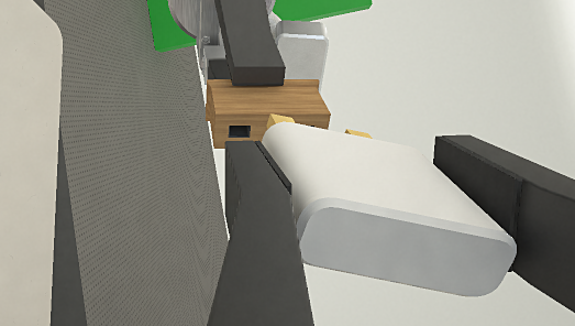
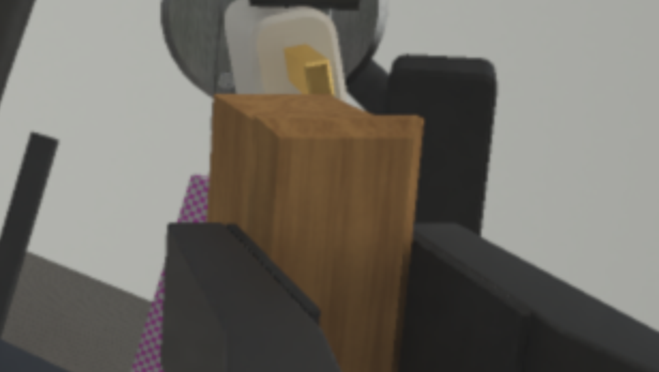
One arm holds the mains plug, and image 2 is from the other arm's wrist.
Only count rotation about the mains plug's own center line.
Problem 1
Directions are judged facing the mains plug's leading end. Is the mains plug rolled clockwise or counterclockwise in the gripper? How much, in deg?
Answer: Counterclockwise, 13 degrees
